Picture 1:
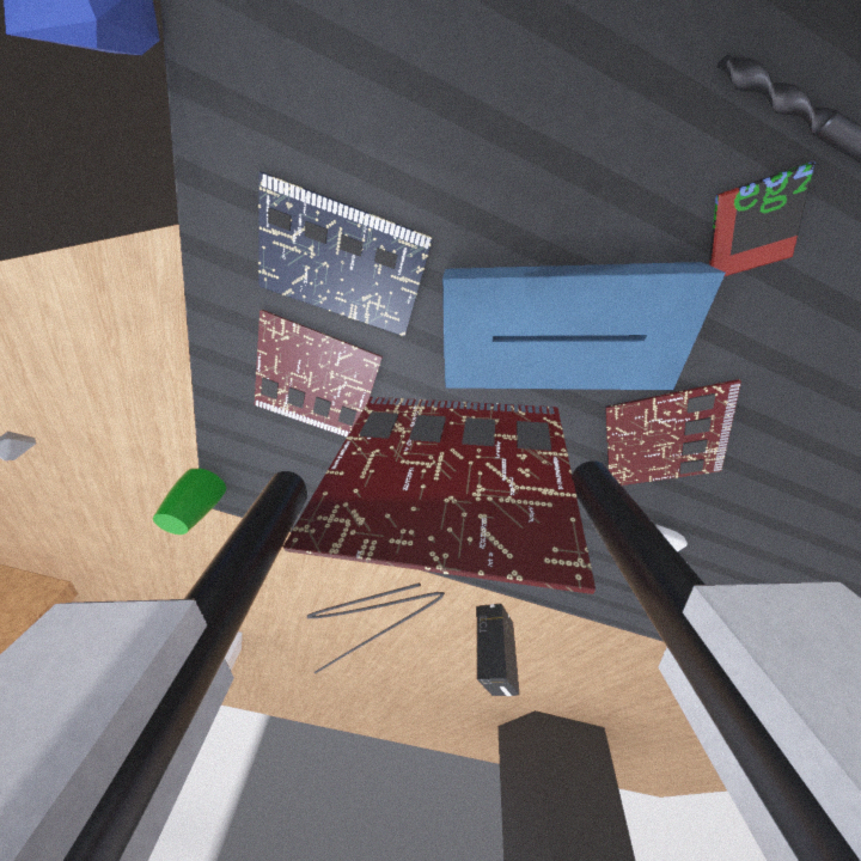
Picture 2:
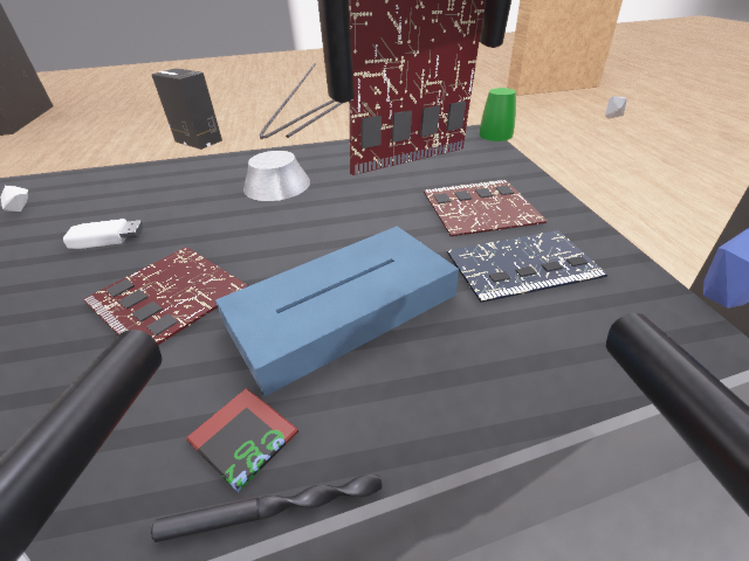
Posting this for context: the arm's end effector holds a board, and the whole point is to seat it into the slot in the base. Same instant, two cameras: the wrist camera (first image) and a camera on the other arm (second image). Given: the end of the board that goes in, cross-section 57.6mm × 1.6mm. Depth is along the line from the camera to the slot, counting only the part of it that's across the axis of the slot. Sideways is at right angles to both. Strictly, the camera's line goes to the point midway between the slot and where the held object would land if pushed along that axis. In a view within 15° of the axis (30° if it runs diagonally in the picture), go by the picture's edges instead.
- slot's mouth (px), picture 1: (567,338)
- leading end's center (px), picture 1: (460,403)
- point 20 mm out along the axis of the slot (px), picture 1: (579,361)
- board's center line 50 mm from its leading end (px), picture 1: (432,541)
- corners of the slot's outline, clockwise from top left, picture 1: (492,336), (646,335), (644,341), (492,342)
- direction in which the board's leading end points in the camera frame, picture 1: [0.17, -0.61, 0.78]
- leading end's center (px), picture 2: (410,160)
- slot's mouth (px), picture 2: (338,284)
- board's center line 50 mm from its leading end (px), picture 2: (421,17)
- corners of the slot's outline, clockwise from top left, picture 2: (275,309), (391,258), (394,261), (278,313)
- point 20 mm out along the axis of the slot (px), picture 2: (333,246)
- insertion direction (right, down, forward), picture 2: [0.05, 0.78, 0.63]
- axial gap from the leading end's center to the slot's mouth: 0.044 m
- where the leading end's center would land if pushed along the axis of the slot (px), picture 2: (409,248)
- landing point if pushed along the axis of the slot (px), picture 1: (463,344)
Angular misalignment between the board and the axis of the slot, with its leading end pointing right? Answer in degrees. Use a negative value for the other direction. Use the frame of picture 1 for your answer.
4
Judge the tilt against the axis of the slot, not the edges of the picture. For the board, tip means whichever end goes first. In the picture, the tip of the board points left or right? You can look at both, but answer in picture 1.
right
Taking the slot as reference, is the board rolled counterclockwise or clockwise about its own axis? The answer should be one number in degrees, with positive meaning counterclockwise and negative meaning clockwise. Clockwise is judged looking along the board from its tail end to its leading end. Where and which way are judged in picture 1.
0
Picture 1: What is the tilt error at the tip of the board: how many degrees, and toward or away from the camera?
2° away from the camera
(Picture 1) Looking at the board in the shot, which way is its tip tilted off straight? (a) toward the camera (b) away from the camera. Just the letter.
b
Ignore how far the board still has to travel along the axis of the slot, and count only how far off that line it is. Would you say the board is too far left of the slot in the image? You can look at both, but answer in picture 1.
Yes
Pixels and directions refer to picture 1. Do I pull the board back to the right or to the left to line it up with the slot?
right
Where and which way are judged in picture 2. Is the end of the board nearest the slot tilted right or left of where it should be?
left
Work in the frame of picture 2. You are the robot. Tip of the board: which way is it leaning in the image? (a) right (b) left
b
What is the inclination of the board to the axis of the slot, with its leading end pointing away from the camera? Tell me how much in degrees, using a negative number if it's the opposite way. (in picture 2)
-2
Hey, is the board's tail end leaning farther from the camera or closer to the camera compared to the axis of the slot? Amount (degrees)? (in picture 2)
farther, 2°
